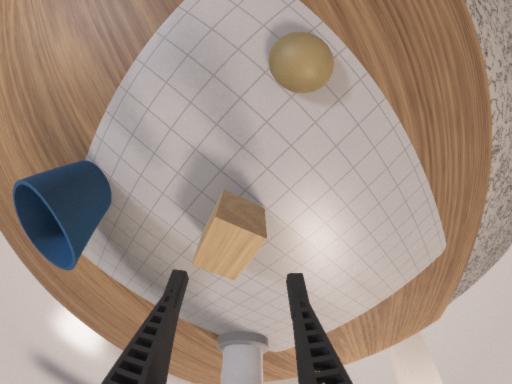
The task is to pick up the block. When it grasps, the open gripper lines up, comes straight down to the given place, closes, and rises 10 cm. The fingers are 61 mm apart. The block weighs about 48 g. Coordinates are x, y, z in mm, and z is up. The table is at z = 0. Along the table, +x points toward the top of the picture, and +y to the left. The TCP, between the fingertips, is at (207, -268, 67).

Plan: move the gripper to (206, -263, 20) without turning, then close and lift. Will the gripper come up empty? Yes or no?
No

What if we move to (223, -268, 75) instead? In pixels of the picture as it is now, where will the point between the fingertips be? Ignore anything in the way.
(233, 270)

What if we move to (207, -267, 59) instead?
(235, 268)

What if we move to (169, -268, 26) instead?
(242, 270)
